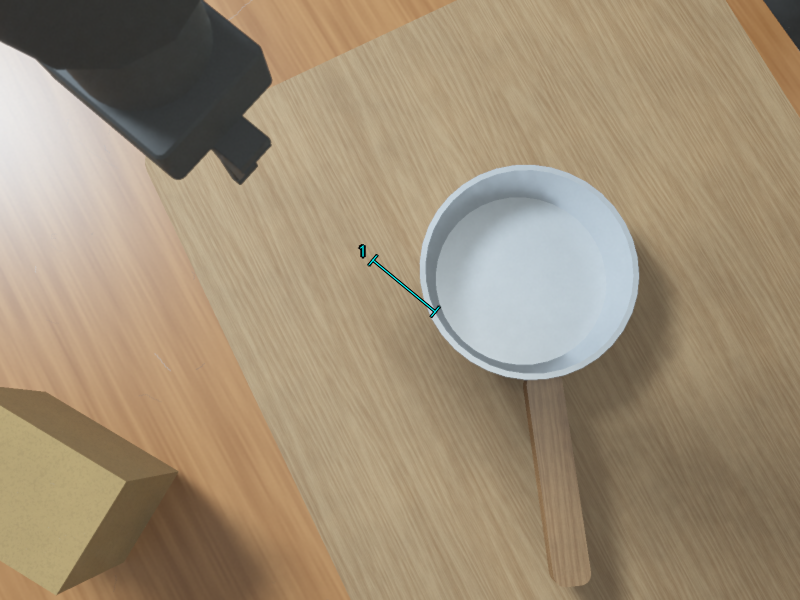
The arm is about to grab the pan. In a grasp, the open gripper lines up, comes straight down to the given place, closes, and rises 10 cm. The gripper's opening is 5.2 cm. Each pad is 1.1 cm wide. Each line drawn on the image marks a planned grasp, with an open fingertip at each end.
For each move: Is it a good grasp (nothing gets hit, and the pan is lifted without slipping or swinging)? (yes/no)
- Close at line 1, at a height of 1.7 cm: no
